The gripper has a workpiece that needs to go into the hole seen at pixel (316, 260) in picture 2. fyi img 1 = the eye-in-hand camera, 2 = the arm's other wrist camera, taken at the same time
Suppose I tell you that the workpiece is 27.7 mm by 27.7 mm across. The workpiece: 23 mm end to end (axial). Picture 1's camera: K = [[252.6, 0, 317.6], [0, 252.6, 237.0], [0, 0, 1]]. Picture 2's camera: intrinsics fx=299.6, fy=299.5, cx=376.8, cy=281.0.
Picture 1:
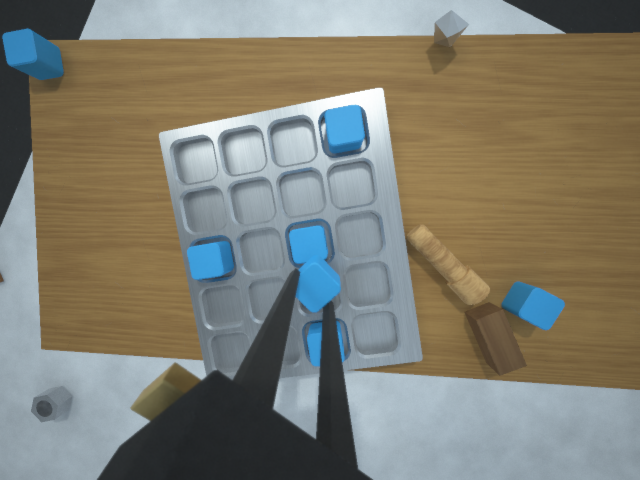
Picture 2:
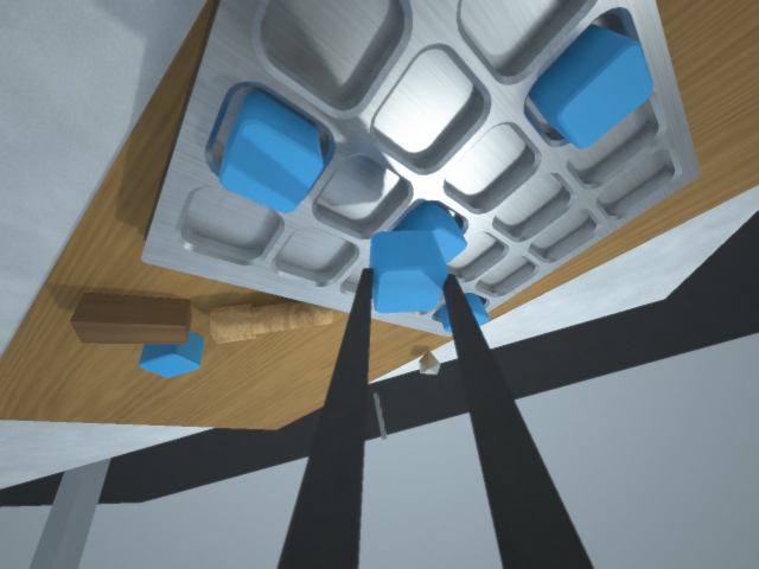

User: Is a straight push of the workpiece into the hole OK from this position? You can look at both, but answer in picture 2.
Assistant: No. Swing the workpiece's tail end 4° right and 4° away from the camera, pivoting on its leading end. Roll it 34° clockwise, as seen from its tail end. Move the workpiece 40.3 mm left and 16.0 mm away from the camera. Then guide it straight in.
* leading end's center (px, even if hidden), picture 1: [316, 277]
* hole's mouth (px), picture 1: [368, 285]
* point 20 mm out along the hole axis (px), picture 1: [371, 292]
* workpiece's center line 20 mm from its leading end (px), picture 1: [314, 287]
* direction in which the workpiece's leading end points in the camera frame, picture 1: [0.05, -0.17, 0.98]
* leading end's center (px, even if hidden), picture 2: [400, 254]
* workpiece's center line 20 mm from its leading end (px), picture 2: [408, 287]
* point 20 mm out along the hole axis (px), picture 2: [319, 290]
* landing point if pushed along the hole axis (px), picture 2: [389, 222]
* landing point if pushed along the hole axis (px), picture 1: [318, 271]
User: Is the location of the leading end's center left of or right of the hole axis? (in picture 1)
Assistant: left
